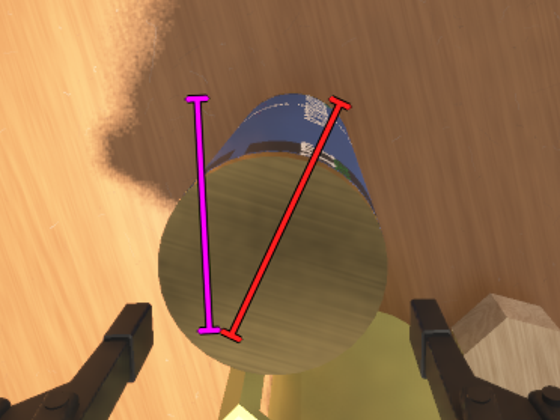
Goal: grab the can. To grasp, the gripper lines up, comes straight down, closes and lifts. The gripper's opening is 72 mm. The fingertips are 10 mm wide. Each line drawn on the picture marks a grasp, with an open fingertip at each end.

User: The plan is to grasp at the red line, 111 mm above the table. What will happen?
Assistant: It's held firmly, and lifts cleanly.
